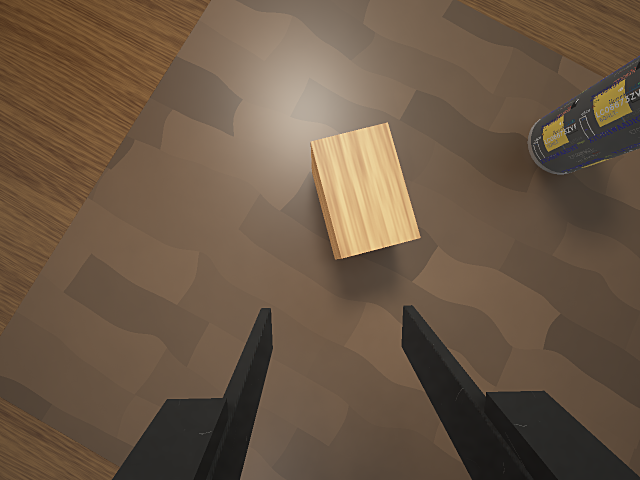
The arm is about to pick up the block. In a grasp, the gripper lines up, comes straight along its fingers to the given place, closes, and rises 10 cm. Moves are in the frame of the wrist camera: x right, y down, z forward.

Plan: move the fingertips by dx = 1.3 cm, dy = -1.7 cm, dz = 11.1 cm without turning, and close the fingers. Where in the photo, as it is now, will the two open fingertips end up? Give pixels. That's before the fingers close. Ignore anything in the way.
[307, 270] and [381, 269]

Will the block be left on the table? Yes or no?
Yes

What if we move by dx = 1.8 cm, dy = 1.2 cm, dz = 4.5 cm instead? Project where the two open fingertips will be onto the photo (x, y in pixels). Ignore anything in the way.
[311, 327] and [411, 325]

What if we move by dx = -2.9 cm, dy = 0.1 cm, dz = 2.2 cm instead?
[227, 319] and [341, 316]

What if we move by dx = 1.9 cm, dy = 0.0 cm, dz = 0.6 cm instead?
[311, 326] and [436, 324]

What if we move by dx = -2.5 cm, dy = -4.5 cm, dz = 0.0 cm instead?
[220, 236] and [351, 234]

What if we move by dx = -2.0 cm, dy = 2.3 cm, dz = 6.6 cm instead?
[259, 333] and [349, 331]

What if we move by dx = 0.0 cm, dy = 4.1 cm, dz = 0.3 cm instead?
[272, 410] and [400, 407]

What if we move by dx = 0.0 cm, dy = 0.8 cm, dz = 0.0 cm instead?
[272, 345] and [402, 342]

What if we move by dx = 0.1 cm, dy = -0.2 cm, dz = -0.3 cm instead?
[272, 326] and [405, 323]
